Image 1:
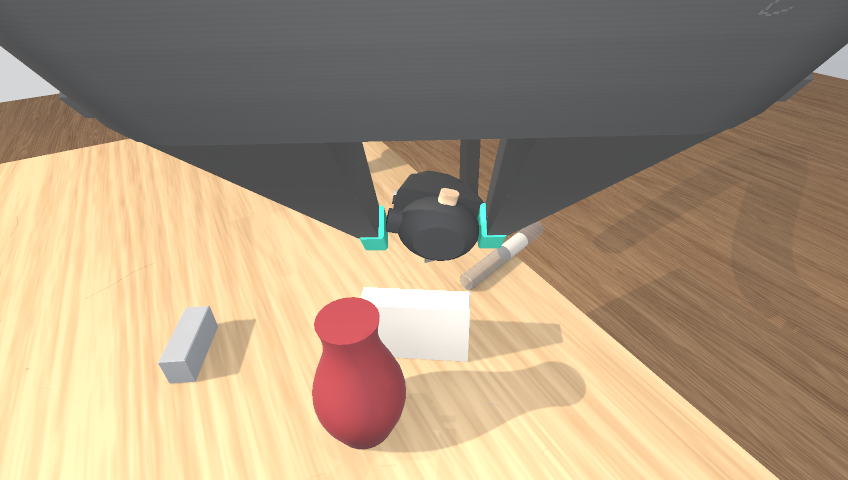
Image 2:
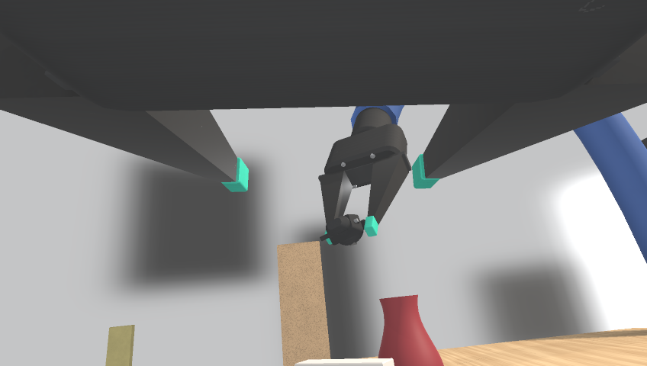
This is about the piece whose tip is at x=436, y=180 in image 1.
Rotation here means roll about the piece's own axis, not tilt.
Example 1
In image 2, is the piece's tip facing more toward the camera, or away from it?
Toward
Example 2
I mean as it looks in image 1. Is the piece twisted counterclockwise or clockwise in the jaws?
Clockwise
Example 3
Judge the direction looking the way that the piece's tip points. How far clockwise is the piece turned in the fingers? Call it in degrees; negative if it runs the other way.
15
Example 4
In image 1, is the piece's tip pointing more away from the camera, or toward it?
Away
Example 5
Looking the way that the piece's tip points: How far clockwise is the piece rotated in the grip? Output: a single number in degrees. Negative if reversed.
15
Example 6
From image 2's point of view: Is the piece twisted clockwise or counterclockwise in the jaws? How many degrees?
Counterclockwise, 15°
